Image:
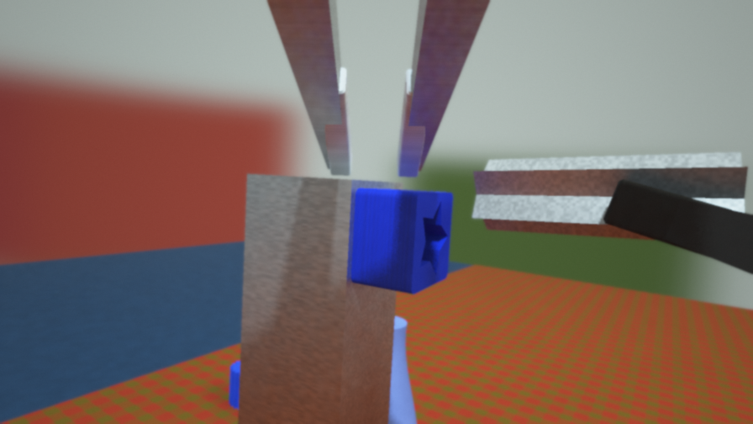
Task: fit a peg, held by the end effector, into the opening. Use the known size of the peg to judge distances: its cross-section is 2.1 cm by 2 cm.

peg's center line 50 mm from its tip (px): (694, 198)

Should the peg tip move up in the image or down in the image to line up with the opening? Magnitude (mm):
down, 14.0 mm
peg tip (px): (484, 194)
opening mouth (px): (434, 239)

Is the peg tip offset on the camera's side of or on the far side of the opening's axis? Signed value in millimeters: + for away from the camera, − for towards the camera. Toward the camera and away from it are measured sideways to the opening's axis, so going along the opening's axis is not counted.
+13.4

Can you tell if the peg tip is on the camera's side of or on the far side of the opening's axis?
far side
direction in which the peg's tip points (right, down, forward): [-0.83, -0.04, 0.56]
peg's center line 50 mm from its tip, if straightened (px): (691, 208)

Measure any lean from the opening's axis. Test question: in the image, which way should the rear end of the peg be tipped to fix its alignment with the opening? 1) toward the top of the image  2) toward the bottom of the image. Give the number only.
2
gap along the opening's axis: 9.2 mm
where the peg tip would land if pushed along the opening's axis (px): (454, 192)

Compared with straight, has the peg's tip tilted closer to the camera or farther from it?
Farther from the camera.
